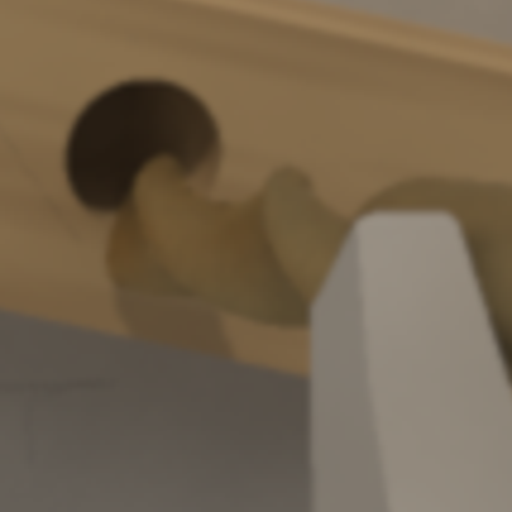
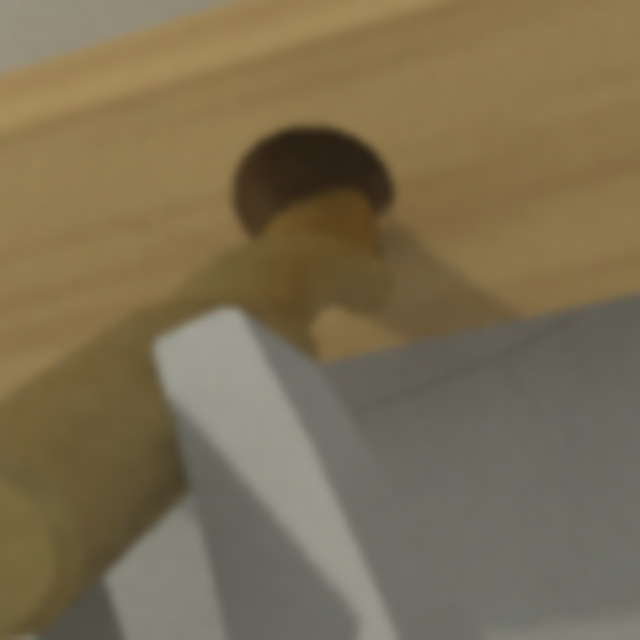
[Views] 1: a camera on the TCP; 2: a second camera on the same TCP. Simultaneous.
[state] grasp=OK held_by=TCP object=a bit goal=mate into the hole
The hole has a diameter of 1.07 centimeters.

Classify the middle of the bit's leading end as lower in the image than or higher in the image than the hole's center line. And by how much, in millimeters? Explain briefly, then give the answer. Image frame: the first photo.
Leading end at (146, 223), hole at (143, 155)
Gap along the axis ≈ 1.0 mm
Pushed straight in, it lands at (142, 219)
Its miss has a component of 64.9 px toward the bottom of the picture
Scale that way ≈ 14.36 px/mm
Offset = 64.9 / 14.36 = 4.5 mm
So: Lower, 4.5 mm

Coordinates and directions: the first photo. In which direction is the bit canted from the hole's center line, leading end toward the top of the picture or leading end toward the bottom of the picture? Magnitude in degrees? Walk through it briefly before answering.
Leading end at (146, 223)
50 mm back along its center line: (449, 273)
If it were straight, that would be at (418, 463)
The difference has a component of 184.8 px toward the top of the picture
At about 19.29 px/mm, that's 184.8 / 19.29 = 9.6 mm
Its rear end leans asin(9.6 / 50) = 11° that way, so its leading end points toward the bottom of the picture
So: Down, 11°
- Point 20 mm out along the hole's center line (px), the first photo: (232, 226)
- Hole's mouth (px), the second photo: (311, 195)
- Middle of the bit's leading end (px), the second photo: (348, 250)
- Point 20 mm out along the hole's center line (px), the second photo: (271, 291)
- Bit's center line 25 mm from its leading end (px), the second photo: (269, 312)
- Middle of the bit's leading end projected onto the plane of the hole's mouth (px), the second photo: (350, 245)
